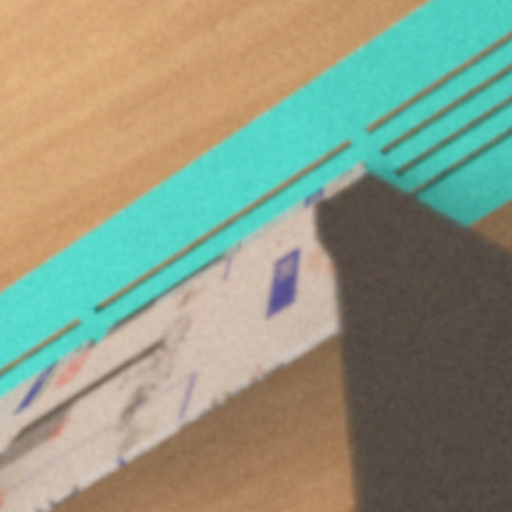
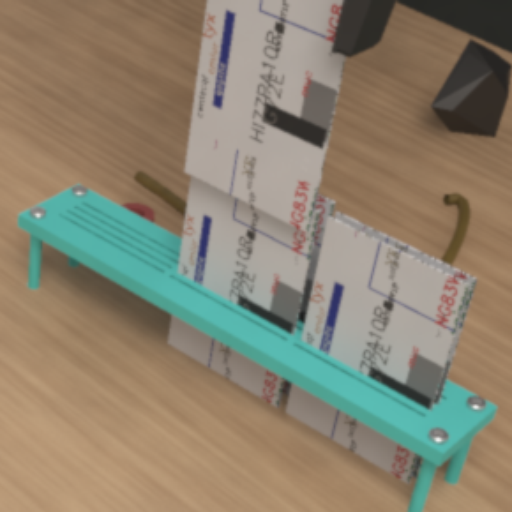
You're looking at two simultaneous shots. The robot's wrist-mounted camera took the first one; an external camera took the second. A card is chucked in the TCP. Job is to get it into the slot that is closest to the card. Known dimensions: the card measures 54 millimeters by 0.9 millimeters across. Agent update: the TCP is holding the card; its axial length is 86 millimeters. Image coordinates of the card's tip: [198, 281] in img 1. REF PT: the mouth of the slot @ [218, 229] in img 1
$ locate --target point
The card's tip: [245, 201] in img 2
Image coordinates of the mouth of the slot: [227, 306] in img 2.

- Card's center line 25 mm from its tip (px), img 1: [184, 318]
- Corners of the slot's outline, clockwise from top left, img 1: [96, 305], [344, 141], [349, 148], [100, 312]
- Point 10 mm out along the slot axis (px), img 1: [214, 239]
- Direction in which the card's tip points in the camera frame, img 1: [0.23, -0.23, 0.95]
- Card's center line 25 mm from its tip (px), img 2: [256, 137]
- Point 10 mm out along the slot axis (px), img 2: [231, 284]
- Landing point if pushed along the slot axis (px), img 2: [227, 306]
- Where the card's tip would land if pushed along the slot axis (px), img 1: [218, 229]

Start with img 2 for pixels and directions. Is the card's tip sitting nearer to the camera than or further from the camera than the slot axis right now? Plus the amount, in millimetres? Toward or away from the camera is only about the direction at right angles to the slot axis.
0.0 mm

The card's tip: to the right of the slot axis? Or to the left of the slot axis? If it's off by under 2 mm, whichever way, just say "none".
none
